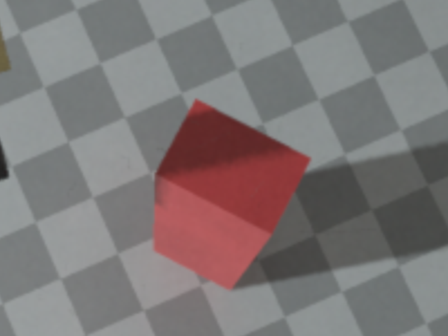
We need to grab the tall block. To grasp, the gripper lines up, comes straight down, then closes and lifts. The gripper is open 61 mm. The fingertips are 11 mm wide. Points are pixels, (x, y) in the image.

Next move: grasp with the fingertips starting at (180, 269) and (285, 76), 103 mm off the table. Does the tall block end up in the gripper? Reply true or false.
true
